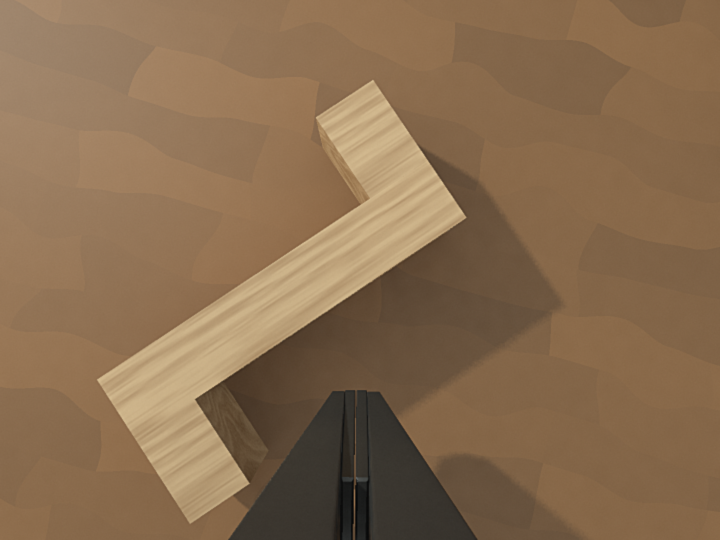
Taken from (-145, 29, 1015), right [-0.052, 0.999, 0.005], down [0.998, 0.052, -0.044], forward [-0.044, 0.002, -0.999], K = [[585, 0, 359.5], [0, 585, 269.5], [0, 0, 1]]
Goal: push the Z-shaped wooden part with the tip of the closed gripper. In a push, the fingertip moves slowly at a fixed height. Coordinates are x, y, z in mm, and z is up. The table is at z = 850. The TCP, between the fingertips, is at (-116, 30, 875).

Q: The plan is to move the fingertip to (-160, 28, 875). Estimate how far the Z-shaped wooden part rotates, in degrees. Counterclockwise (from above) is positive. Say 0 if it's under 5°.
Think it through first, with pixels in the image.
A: The push goes from (355, 416) to (357, 233).
In the image, it goes mostly up.
The center of mass is at (290, 297). Projected to the push's height, it's at (285, 297).
The push's line passes right of the center of mass.
Pushing up, right of the center of mass, turns it counterclockwise.
Answer: 17

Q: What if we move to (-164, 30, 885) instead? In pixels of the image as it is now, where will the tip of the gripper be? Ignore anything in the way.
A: (368, 212)

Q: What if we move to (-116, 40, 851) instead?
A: (393, 401)

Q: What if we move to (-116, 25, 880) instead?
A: (334, 420)

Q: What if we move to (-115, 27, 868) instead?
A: (344, 415)

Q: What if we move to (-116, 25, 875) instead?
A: (334, 415)

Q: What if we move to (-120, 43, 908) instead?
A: (427, 437)
